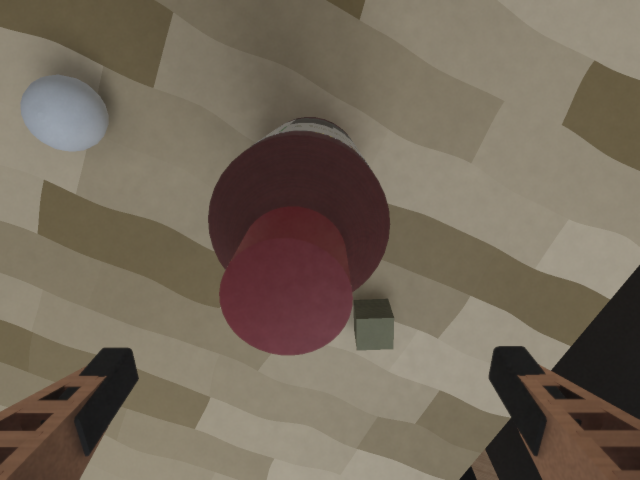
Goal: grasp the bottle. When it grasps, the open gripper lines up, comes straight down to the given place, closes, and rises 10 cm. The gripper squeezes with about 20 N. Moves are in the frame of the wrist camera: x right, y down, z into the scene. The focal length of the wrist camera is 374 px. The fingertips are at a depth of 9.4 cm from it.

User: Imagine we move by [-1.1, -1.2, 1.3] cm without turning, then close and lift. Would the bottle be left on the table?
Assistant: Yes

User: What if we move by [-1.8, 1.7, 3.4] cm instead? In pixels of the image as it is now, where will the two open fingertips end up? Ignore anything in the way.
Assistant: [131, 381] and [390, 381]

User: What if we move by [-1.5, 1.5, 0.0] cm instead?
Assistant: [77, 423] and [430, 422]

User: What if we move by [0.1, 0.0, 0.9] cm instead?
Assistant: [154, 353] and [477, 352]
